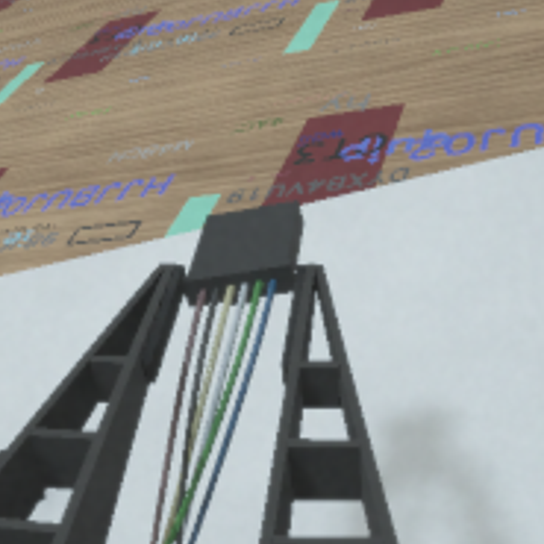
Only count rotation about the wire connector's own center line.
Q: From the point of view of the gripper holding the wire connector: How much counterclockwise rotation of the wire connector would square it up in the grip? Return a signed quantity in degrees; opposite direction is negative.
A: -11

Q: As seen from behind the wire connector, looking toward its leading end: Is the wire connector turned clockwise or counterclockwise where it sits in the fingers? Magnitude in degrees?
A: counterclockwise, 11°

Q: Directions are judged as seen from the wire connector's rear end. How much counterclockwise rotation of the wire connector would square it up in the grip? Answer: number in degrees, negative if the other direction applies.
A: -11
